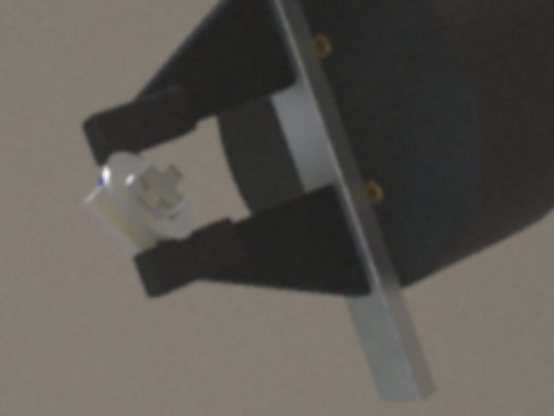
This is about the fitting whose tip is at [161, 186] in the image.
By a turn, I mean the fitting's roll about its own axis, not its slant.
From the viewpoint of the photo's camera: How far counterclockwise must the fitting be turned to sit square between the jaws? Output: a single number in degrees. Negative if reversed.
-24
